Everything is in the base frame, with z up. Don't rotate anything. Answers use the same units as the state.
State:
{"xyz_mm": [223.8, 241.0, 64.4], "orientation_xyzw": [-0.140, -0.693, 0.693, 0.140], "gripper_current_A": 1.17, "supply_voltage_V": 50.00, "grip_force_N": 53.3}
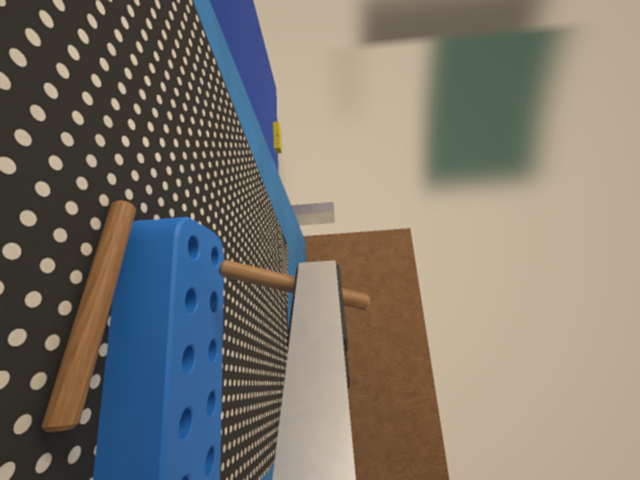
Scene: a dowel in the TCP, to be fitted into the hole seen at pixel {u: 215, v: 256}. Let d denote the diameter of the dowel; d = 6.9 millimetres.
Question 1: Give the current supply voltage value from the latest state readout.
50.00 V
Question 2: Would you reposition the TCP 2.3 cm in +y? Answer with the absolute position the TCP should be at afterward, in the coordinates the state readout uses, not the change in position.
[223.8, 264.0, 64.4]
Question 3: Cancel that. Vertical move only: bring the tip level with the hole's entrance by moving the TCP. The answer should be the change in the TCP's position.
[0.0, 0.0, -5.8]
